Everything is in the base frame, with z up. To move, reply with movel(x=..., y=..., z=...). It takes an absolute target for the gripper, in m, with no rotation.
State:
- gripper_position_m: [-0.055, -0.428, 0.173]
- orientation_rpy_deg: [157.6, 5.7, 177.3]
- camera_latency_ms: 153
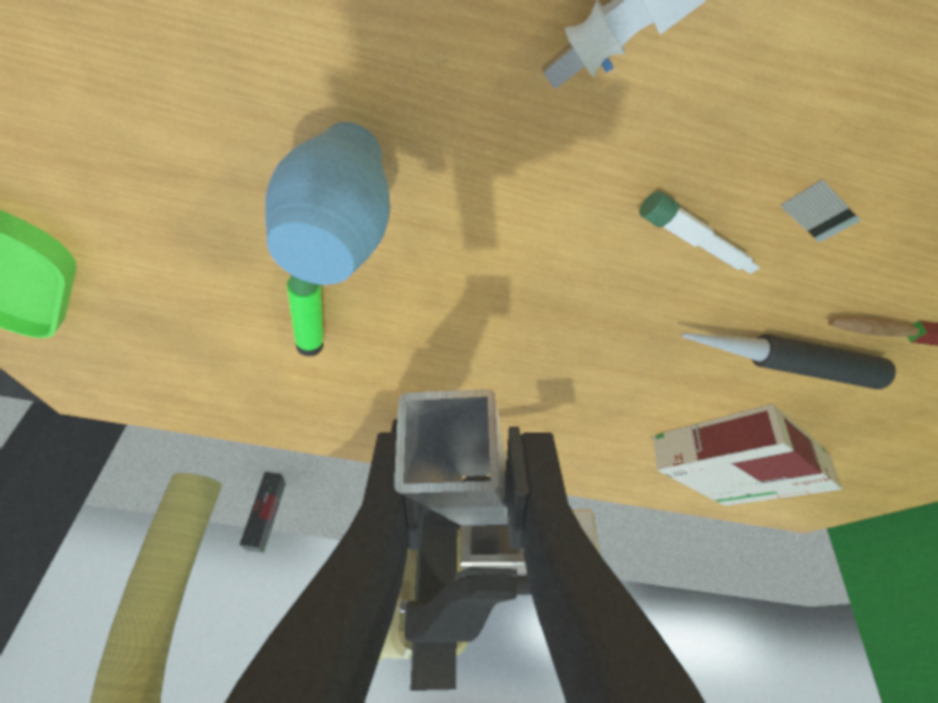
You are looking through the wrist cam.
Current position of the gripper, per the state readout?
[-0.055, -0.428, 0.173]
